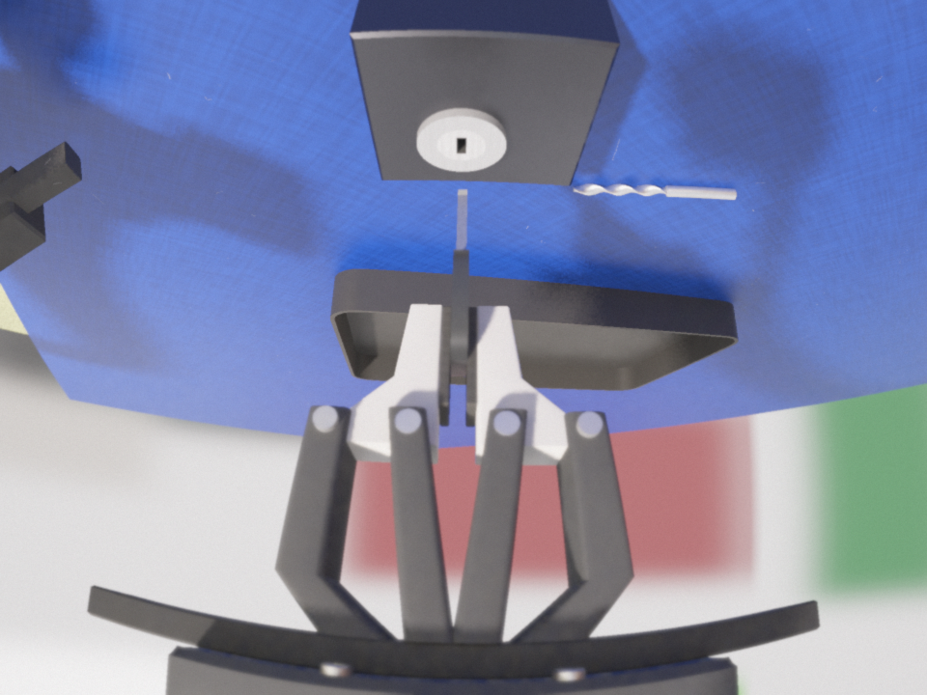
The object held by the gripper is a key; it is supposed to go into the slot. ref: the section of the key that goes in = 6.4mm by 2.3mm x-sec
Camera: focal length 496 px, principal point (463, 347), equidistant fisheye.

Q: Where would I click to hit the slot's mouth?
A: (461, 145)
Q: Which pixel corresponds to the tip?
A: (462, 192)
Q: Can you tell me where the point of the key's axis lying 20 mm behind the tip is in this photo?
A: (461, 265)
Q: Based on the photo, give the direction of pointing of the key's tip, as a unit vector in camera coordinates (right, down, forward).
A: [0.02, -0.96, 0.27]
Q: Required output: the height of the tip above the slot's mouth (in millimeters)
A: 14.5
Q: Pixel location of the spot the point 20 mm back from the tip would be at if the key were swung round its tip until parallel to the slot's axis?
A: (461, 265)
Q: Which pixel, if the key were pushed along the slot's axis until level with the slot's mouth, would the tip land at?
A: (463, 146)
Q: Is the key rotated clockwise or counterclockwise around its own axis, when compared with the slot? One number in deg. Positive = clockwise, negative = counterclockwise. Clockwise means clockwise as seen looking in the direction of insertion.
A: 0
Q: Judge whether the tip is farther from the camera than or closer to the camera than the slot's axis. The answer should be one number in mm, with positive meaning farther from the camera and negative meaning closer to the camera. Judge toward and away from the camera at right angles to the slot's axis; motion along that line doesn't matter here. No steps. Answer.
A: 0.2
